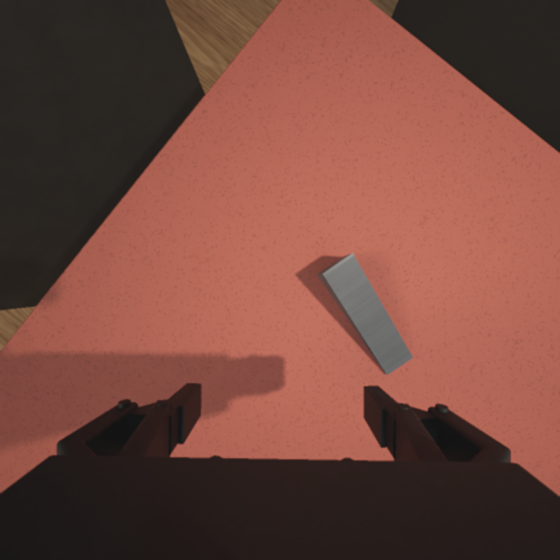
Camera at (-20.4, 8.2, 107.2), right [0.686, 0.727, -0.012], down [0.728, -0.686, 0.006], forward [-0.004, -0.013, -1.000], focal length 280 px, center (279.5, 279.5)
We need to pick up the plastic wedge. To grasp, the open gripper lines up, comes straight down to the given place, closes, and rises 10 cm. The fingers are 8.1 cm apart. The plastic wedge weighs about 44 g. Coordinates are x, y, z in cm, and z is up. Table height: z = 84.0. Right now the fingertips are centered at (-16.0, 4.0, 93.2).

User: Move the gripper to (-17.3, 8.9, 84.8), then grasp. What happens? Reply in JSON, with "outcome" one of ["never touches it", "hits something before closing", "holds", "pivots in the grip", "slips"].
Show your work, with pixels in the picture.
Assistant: Open fingertips: (265, 300) and (366, 301)
Their height above the table: 0.8 cm
Way in: a finger hits the plastic wedge at (373, 292).
Answer: {"outcome": "hits something before closing"}

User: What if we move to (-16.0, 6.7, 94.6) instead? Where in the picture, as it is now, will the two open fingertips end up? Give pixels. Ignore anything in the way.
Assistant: (236, 371) and (415, 373)

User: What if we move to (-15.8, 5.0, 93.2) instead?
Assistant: (219, 388) and (381, 390)
